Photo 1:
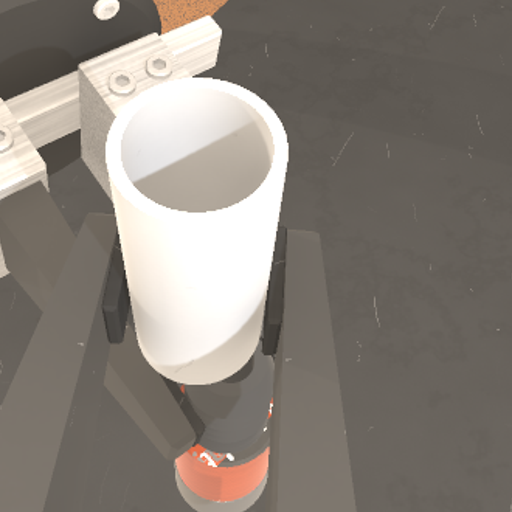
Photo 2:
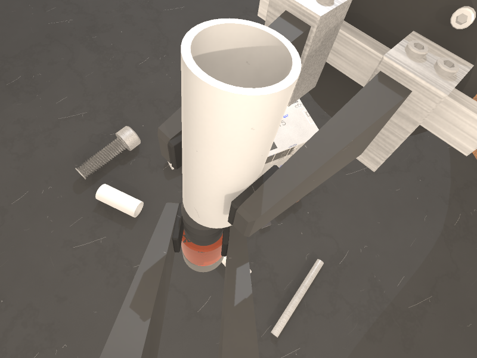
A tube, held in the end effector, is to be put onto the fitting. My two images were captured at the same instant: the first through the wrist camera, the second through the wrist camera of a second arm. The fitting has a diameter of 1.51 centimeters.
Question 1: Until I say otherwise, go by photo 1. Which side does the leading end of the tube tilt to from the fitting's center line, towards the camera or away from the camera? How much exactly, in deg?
Away, 4°
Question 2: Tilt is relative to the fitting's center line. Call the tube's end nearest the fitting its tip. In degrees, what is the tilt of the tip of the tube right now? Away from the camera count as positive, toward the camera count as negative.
+4°
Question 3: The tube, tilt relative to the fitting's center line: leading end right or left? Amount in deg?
0°
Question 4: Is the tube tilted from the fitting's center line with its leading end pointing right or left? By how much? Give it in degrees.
0°
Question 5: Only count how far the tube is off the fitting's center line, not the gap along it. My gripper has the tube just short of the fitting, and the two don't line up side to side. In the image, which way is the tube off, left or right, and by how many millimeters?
Left, 5 mm
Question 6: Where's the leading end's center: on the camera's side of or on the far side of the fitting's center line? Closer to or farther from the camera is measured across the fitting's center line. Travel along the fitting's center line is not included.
Far side
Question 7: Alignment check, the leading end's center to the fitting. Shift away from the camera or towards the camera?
Towards
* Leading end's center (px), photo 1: (199, 324)
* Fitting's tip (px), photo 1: (231, 360)
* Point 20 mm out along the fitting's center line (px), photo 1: (236, 298)
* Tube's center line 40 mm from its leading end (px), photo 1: (198, 175)
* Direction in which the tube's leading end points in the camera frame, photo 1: [-0.10, 0.59, 0.80]
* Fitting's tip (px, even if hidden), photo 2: (204, 201)
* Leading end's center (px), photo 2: (216, 198)
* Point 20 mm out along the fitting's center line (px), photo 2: (204, 167)
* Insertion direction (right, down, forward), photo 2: [-0.10, 0.50, 0.86]
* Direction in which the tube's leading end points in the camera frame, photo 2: [-0.15, 0.54, 0.83]
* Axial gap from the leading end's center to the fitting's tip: 11 mm
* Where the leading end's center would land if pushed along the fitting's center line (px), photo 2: (214, 213)
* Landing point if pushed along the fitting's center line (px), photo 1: (199, 355)
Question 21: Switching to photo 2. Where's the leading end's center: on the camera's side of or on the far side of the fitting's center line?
Camera's side
